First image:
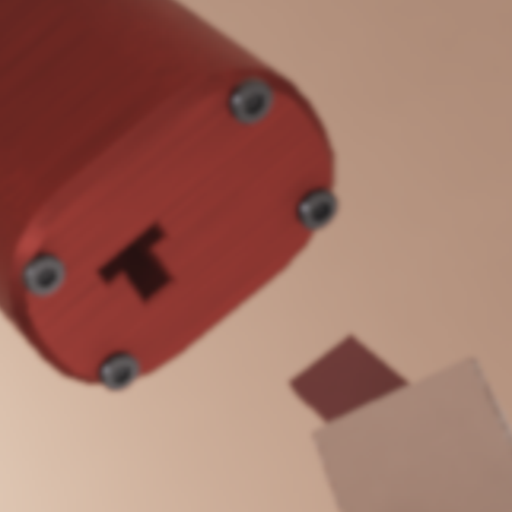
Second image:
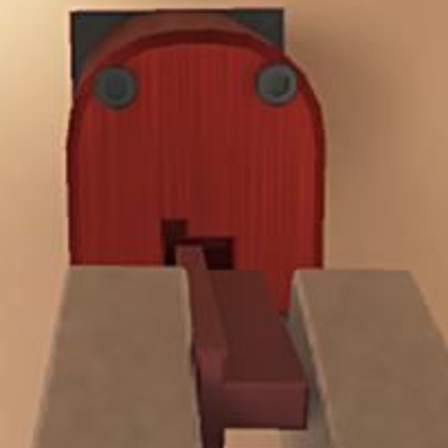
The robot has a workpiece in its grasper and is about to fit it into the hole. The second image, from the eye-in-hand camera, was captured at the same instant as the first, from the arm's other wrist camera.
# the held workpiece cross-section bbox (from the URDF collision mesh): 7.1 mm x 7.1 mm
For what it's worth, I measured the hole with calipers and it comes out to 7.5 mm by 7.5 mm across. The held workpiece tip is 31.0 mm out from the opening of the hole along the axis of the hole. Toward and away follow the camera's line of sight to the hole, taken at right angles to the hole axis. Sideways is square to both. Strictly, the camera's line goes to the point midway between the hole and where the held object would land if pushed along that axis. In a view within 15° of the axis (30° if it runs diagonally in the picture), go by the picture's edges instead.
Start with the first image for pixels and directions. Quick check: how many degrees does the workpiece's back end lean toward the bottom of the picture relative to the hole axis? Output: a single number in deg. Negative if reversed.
0

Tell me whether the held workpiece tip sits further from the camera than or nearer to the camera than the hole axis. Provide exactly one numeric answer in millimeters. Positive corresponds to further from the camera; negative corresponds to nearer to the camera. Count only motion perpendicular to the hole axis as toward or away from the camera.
0

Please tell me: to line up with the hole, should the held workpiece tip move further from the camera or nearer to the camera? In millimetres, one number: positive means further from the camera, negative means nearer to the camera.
0
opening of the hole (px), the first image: (144, 270)
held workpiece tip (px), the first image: (331, 380)
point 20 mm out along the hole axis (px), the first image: (236, 358)
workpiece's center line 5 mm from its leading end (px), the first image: (360, 405)
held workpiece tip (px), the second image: (218, 286)
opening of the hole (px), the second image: (199, 255)
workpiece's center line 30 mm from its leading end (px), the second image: (250, 402)
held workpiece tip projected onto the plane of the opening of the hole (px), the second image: (197, 214)
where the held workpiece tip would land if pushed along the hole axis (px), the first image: (177, 241)

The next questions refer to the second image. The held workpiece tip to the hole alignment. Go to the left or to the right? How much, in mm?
0 mm

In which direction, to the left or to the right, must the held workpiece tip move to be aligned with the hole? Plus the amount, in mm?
0 mm
